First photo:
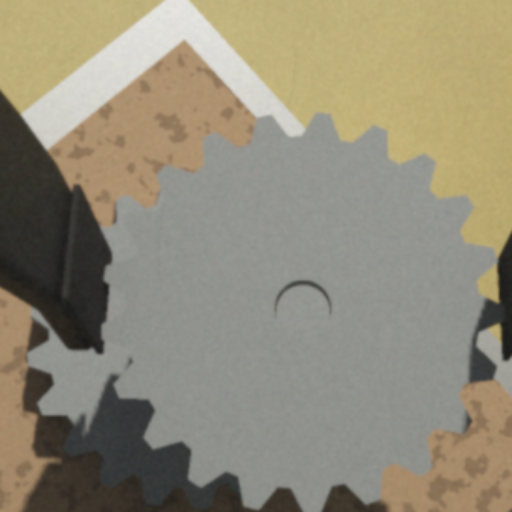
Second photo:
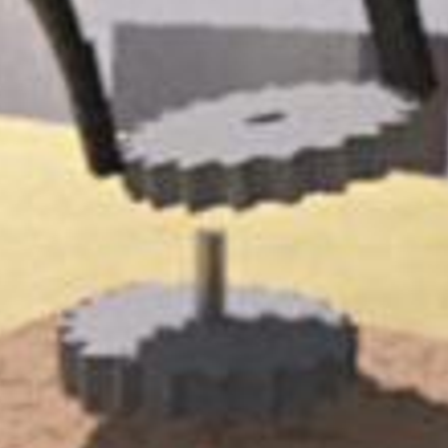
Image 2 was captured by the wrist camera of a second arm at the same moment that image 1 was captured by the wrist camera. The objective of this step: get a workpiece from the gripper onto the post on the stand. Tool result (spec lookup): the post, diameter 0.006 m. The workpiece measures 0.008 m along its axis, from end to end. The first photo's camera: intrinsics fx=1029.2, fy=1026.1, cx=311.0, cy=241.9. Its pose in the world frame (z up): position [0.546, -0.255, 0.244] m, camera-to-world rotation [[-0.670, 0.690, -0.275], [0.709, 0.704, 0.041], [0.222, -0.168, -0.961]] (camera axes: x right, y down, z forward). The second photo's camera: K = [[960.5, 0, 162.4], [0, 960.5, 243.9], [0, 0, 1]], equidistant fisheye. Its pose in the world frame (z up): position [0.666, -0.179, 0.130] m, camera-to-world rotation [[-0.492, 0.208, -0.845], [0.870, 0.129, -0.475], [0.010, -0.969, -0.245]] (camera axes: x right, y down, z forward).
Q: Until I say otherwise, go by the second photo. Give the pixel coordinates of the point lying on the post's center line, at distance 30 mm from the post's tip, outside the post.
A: [215, 55]
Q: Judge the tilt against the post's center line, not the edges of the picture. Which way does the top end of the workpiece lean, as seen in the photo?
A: Left
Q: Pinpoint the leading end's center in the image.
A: [272, 161]
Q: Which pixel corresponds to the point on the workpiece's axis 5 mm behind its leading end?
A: [268, 133]
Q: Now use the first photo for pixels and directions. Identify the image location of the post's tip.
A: [209, 332]
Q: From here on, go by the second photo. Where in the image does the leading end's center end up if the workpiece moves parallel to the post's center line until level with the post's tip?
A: [270, 226]
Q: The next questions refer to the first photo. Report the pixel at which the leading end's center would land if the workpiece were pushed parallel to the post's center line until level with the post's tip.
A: [286, 319]
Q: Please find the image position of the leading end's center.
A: [302, 311]
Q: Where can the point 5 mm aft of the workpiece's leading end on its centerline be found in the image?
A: [302, 309]
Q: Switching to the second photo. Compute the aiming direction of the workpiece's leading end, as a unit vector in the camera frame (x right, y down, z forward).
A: [0.19, 0.93, 0.33]
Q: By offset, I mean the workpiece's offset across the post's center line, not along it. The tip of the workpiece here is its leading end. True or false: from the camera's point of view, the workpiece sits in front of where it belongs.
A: False
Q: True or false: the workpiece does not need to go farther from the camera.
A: True
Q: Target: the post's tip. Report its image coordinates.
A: [211, 231]
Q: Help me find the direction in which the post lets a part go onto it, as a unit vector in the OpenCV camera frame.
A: [-0.01, 0.97, 0.25]
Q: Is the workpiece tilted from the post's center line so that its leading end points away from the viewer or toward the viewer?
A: away
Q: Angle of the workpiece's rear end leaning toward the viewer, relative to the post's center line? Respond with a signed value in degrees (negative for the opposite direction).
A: 6
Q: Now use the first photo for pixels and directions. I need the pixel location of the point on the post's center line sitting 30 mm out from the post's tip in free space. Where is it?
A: [241, 311]
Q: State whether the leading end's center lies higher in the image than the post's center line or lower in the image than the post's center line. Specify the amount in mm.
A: higher, 2 mm
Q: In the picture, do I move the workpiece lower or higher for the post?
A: Move it lower in the picture.
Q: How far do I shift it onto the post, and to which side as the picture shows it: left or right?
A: 12 mm to the left
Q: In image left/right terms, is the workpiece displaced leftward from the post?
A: No
